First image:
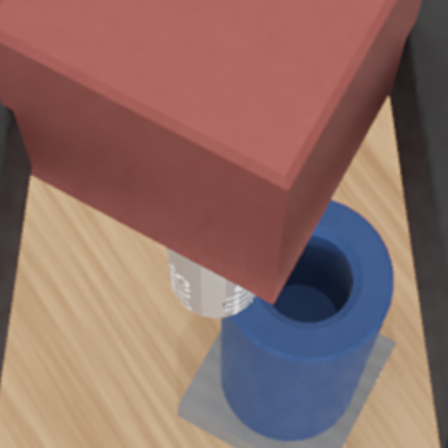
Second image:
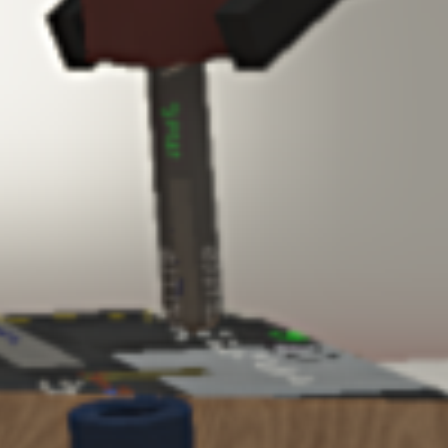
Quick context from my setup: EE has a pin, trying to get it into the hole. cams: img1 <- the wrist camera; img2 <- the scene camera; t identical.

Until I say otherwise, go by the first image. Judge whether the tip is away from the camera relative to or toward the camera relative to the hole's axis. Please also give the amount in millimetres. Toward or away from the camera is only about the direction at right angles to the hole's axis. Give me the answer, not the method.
Toward, 5.5 mm
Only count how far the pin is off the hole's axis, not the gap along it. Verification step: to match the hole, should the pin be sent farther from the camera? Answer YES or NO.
YES
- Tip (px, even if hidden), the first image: (216, 283)
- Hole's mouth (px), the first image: (308, 275)
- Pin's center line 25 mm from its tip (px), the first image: (216, 198)
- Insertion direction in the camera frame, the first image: [0.00, 0.40, 0.92]
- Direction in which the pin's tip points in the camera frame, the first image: [0.00, 0.40, 0.92]
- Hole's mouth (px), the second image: (129, 408)
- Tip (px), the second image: (194, 331)
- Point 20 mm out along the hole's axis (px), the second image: (119, 278)
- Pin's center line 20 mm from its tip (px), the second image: (185, 199)
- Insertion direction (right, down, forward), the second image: [0.09, 0.99, 0.14]
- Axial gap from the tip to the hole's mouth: 11.6 mm
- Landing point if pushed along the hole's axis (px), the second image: (200, 407)
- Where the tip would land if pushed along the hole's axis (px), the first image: (216, 314)
